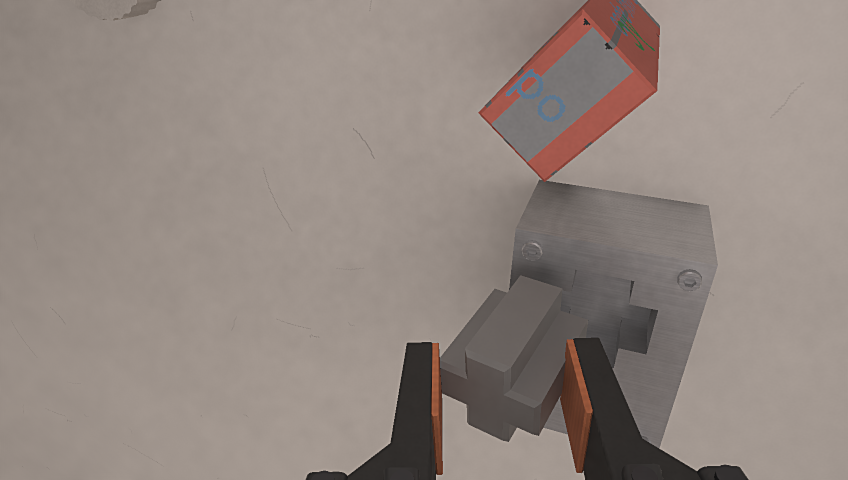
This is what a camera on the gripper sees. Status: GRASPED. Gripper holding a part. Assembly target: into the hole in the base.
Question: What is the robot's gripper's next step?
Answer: Tilt the part's back end 11.8° to the right and 7.5° nearer to the camera, pivoting on its leading end. Move the part 15.1 mm to the right and 2.3 mm further from the camera. Then guide it straight in.

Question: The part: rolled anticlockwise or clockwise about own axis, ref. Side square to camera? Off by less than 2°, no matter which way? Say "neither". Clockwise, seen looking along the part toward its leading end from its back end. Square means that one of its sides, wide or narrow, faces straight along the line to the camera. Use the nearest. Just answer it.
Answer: anticlockwise
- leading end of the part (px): (540, 317)
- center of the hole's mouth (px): (595, 320)
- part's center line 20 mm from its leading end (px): (509, 363)
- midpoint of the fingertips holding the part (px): (501, 371)
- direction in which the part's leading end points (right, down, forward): [0.53, -0.51, 0.67]
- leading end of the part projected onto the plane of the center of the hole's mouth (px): (545, 301)
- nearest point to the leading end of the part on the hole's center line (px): (592, 337)
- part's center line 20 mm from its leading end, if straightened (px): (526, 361)
